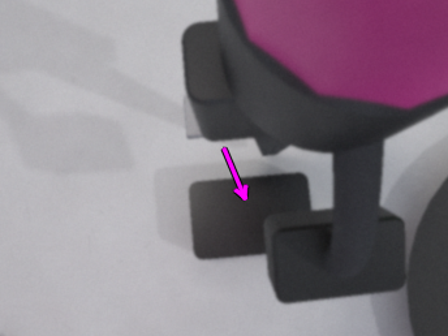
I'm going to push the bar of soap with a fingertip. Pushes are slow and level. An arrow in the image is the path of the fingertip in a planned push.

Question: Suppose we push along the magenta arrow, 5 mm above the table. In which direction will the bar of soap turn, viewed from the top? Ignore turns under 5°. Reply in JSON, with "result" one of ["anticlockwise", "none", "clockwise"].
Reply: {"result": "none"}

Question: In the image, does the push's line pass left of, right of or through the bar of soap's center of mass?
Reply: Through it

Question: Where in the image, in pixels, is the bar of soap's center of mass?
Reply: (250, 215)

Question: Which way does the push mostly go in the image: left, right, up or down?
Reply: down

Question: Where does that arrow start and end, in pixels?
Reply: From (224, 149) to (244, 197)
